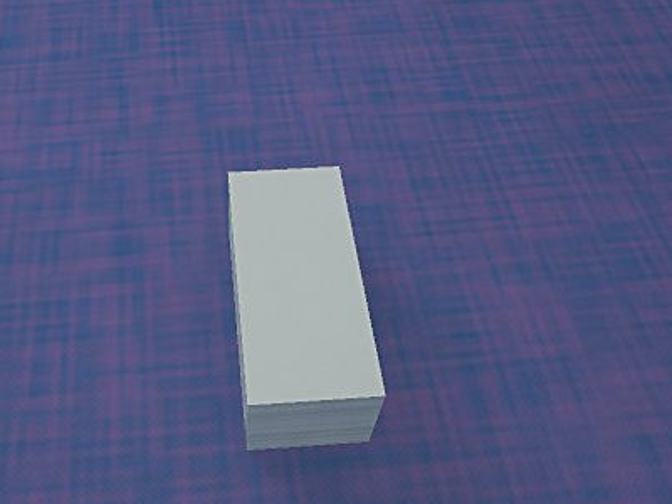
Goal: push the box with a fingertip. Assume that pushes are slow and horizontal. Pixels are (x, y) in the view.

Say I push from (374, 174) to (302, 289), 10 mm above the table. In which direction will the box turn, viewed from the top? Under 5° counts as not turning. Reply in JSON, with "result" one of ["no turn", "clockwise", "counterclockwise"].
{"result": "counterclockwise"}
